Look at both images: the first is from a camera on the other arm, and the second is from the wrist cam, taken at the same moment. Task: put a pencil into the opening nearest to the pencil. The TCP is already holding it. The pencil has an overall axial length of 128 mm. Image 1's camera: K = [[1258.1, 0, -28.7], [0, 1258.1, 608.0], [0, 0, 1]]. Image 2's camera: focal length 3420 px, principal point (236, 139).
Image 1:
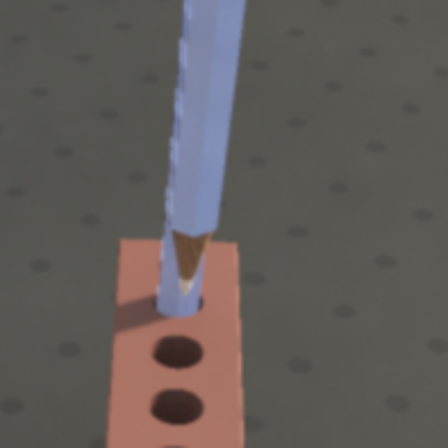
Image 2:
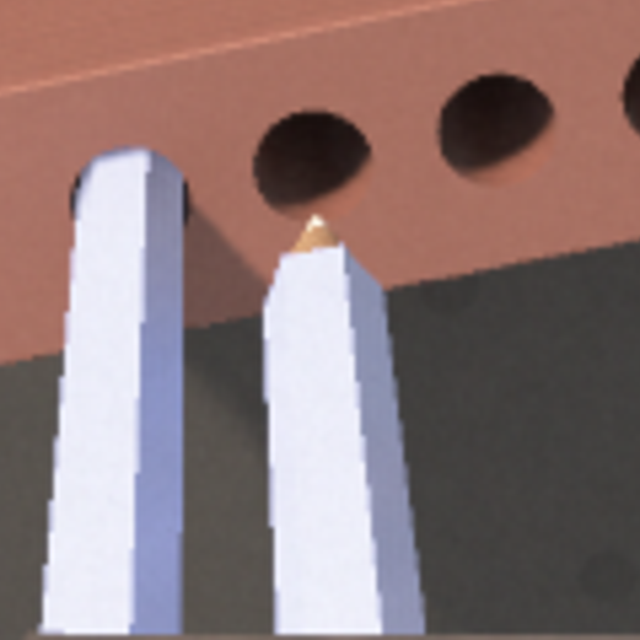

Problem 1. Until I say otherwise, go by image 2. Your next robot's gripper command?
It's lined up and straight, so guide it straight in.
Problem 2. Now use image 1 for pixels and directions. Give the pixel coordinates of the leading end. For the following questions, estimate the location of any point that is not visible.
(185, 293)
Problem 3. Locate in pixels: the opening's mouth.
(177, 351)
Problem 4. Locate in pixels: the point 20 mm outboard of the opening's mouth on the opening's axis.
(188, 246)
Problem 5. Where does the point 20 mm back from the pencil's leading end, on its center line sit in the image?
(197, 178)
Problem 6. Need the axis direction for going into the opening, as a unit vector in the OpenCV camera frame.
[0.04, 0.64, 0.77]
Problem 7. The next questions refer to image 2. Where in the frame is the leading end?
(316, 223)
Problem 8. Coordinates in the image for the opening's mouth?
(313, 166)
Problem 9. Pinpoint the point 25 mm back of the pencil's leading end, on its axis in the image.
(329, 376)
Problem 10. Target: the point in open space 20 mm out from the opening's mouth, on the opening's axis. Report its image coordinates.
(323, 275)
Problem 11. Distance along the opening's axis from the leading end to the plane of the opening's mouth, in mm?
11 mm
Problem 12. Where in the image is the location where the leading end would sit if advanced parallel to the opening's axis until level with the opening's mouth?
(311, 163)
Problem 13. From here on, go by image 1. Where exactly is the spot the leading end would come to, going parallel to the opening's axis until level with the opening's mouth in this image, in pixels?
(178, 351)
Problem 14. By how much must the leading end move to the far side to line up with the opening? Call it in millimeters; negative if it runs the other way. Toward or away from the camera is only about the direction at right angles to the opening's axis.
0
